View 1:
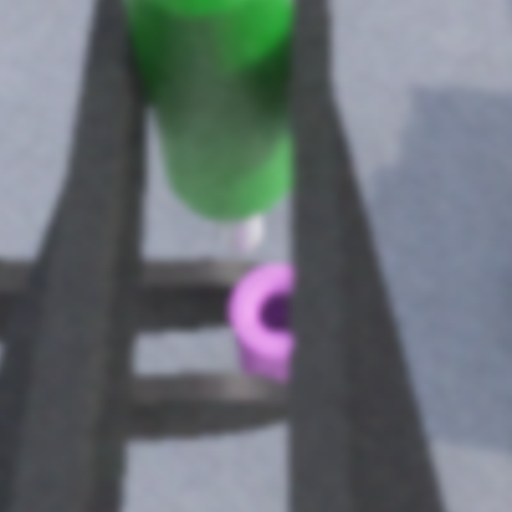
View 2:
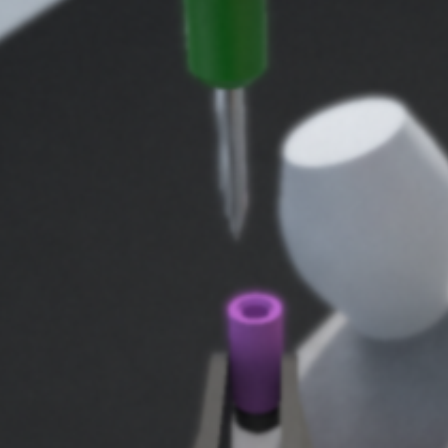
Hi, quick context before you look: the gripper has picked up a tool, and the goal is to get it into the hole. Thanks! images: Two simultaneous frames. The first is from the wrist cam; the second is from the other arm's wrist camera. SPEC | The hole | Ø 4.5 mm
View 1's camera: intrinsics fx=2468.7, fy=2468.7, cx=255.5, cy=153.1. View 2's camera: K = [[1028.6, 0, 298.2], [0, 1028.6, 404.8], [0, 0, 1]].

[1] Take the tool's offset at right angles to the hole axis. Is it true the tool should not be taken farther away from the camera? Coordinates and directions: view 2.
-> No
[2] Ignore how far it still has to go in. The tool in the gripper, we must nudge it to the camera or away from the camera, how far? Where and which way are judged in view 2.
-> Away from the camera, 3 mm.
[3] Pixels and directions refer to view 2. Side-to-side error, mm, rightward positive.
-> -3 mm
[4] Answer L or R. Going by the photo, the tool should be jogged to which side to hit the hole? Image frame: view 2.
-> R
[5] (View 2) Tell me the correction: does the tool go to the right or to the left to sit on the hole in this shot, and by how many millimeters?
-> To the right, 3 millimeters
